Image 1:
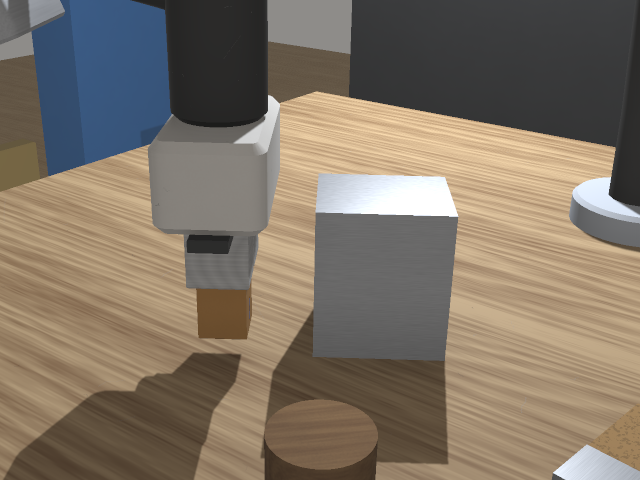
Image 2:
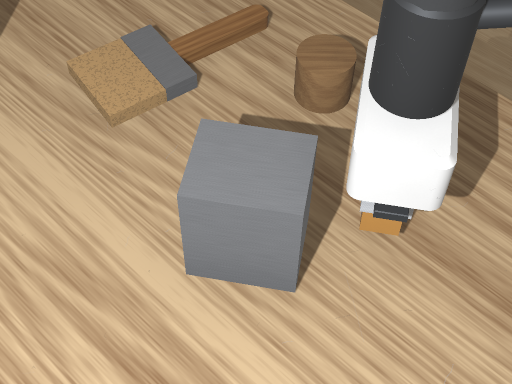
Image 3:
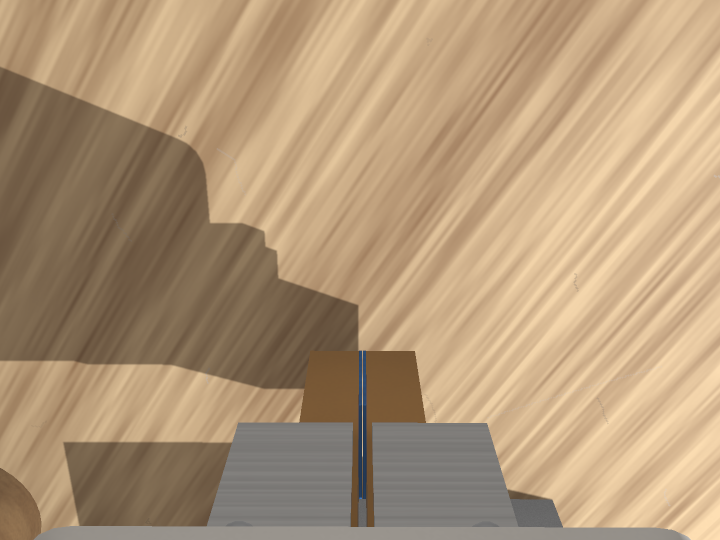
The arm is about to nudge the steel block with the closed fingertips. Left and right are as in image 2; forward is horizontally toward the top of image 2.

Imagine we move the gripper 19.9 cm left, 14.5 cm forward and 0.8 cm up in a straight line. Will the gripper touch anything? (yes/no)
yes
